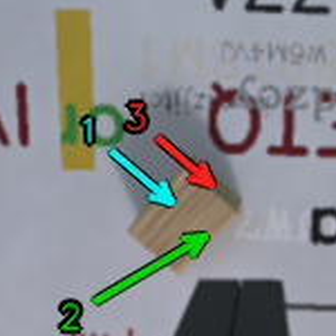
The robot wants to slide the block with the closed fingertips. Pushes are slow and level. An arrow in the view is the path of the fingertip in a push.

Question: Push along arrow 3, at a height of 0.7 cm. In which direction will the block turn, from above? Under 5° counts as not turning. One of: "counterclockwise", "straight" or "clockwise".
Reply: clockwise
